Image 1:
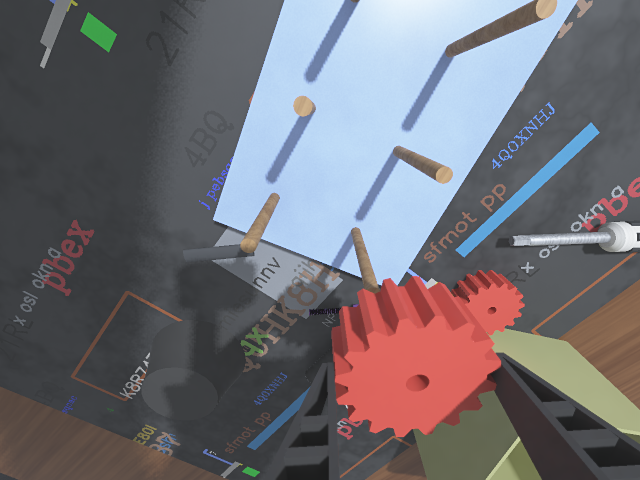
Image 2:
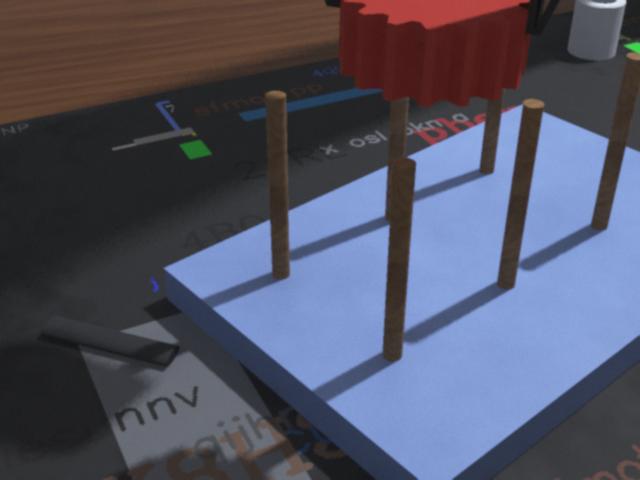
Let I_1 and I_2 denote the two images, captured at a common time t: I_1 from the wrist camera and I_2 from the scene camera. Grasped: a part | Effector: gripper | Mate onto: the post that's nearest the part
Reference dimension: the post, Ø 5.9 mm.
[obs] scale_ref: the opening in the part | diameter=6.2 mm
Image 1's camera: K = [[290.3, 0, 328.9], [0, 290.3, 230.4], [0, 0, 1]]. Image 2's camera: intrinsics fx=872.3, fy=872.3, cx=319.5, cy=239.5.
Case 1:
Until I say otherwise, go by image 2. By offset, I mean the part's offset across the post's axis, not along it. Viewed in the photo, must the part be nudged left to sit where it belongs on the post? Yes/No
Yes
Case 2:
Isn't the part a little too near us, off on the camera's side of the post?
No
